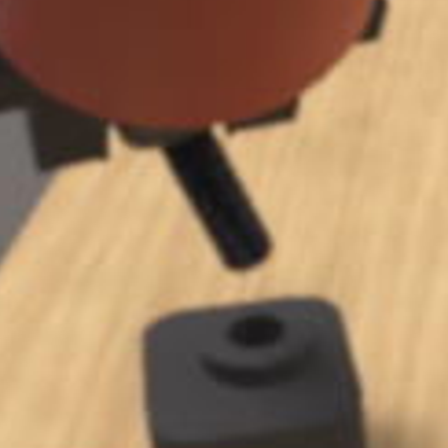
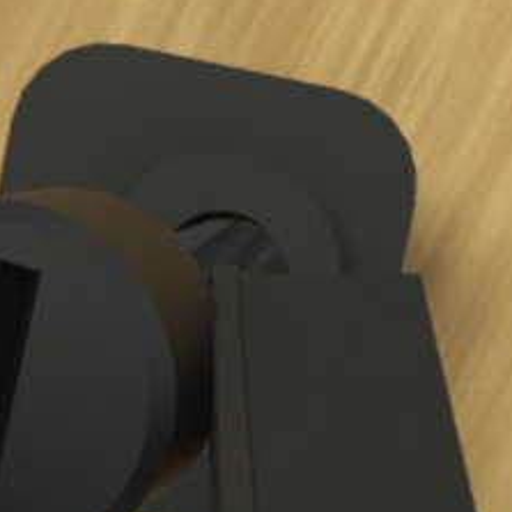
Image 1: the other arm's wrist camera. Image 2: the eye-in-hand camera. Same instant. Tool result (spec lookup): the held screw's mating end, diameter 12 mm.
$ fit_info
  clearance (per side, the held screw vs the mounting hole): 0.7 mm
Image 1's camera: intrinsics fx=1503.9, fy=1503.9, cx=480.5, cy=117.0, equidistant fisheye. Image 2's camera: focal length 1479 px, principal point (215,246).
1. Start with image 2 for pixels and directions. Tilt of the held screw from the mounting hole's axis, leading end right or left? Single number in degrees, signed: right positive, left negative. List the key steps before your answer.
Leading end at (233,280)
30 mm back along its center line: (117,332)
If it were straight, that would be at (252,302)
The difference has a component of 134.8 px left
At about 13.51 px/mm, that's 134.8 / 13.51 = 10.0 mm
Its tail end leans asin(10.0 / 30) = 19° that way, so its leading end points right
=> +19
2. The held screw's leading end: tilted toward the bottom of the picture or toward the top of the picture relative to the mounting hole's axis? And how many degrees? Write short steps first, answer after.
Leading end at (233,280)
30 mm back along its center line: (117,332)
If it were straight, that would be at (252,302)
The difference has a component of 31.5 px toward the bottom of the picture
At about 13.54 px/mm, that's 31.5 / 13.54 = 2.3 mm
Its tail end leans asin(2.3 / 30) = 4° that way, so its leading end points toward the top of the picture
=> Up, 4 degrees
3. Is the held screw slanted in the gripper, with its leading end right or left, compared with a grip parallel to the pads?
Right
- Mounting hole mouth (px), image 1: (256,331)
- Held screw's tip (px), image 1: (249,254)
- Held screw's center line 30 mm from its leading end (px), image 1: (190,147)
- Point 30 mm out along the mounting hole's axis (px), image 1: (241,208)
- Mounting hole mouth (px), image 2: (220,273)
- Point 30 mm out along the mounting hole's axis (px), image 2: (233,289)
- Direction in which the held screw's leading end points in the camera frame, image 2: [0.30, -0.11, 0.95]
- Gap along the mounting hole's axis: 18.8 mm
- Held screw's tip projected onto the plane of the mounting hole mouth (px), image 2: (225,271)
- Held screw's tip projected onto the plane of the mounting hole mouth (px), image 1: (258,330)
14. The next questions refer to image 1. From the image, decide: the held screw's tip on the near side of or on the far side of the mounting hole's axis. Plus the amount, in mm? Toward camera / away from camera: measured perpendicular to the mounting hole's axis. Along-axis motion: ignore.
Far side, 0.3 mm
